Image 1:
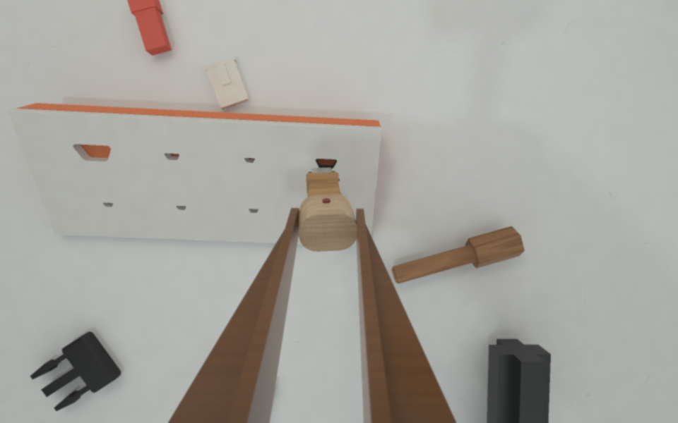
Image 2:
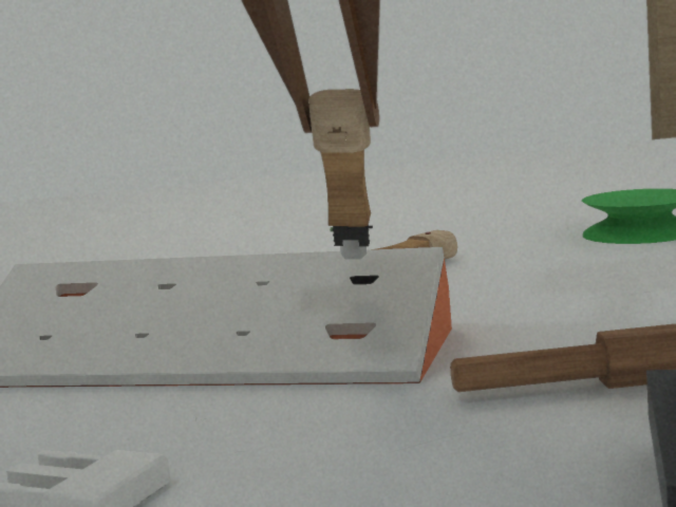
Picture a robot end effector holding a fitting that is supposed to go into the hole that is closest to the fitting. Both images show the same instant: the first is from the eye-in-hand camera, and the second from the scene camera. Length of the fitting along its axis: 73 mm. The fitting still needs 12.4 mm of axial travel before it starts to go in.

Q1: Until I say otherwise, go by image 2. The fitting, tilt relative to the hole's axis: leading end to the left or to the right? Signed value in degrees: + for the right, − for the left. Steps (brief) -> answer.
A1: Leading end at (353, 256)
50 mm back along its center line: (342, 150)
If it were straight, that would be at (330, 153)
The difference has a component of 12.5 px to the right
At about 2.55 px/mm, that's 12.5 / 2.55 = 4.9 mm
Its rear end leans asin(4.9 / 50) = 6° that way, so its leading end points to the left
Answer: -6

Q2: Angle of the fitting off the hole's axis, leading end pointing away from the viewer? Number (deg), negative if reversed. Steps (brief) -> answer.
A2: Leading end at (353, 256)
50 mm back along its center line: (342, 150)
If it were straight, that would be at (330, 153)
The difference has a component of 1.2 px away from the viewer
At about 1.24 px/mm, that's 1.2 / 1.24 = 1.0 mm
Its rear end leans asin(1.0 / 50) = 1° that way, so its leading end points toward the viewer
Answer: -1

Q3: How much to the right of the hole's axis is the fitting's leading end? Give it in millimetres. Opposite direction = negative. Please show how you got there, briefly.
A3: Leading end at (353, 256), hole at (363, 280)
Gap along the axis ≈ 12.4 mm
Pushed straight in, it lands at (358, 280)
Its miss has a component of 5.1 px to the left
Scale that way ≈ 2.37 px/mm
Offset = 5.1 / 2.37 = 2.2 mm
Answer: -2.2
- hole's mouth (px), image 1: (326, 163)
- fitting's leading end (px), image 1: (321, 171)
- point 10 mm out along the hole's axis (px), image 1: (325, 170)
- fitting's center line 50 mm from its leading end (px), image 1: (325, 208)
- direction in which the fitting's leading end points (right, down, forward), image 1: [-0.10, -0.43, 0.90]
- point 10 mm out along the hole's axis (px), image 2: (359, 260)
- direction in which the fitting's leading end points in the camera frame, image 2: [0.09, 0.84, 0.54]
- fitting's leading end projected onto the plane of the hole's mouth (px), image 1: (322, 163)
